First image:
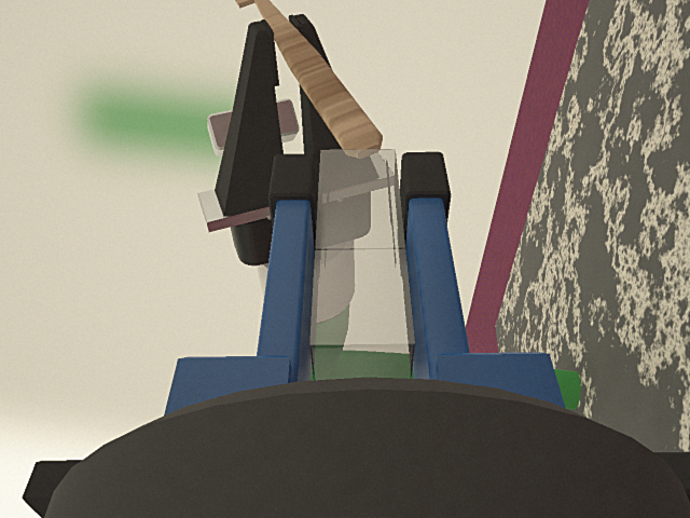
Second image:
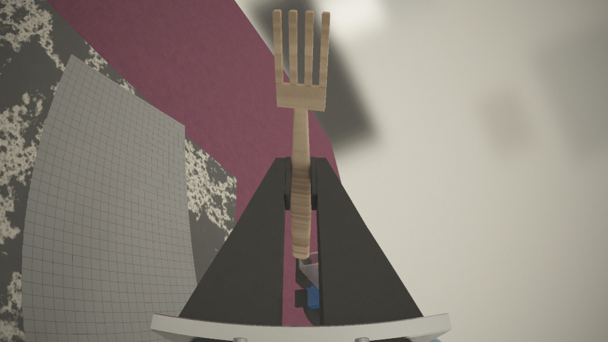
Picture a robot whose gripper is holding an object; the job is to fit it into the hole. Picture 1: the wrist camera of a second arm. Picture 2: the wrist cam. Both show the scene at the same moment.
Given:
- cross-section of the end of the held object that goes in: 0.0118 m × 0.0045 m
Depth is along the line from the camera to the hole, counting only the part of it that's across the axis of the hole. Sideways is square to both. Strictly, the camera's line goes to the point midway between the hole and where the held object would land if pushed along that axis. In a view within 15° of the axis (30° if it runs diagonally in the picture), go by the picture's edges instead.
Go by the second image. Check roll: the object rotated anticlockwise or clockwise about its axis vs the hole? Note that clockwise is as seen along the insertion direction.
Clockwise
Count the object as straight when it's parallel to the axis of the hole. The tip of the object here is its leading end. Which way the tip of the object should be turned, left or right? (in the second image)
It should be turned to the right.
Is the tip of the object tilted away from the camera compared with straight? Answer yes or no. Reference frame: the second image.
yes
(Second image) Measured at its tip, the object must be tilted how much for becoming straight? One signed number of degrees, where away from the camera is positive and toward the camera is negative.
-12°
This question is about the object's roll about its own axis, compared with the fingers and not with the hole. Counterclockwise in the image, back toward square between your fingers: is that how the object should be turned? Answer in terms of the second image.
Yes
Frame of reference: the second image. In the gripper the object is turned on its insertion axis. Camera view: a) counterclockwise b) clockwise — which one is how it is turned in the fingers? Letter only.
b
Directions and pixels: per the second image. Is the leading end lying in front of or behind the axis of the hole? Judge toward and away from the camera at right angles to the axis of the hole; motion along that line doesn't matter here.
In front
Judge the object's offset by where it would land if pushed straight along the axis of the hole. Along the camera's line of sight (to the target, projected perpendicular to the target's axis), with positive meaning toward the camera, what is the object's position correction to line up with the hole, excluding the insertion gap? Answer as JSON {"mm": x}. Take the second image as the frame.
{"mm": -1.5}
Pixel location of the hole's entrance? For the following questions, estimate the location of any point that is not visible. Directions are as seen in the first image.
[358, 166]
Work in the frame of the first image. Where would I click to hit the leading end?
[369, 151]
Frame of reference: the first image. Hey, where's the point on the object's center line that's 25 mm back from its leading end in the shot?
[338, 108]
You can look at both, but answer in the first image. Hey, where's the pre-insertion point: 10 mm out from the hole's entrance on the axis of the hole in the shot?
[357, 144]
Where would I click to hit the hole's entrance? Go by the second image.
[310, 259]
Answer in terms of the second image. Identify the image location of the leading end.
[300, 257]
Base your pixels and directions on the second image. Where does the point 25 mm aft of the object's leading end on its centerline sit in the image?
[300, 239]
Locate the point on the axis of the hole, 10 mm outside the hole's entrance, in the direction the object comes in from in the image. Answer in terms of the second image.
[306, 253]
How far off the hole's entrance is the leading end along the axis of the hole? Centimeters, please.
1.23 cm
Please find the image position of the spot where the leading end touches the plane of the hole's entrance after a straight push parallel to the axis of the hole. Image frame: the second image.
[306, 264]
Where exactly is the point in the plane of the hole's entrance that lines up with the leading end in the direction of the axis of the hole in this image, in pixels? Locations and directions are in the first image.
[370, 178]
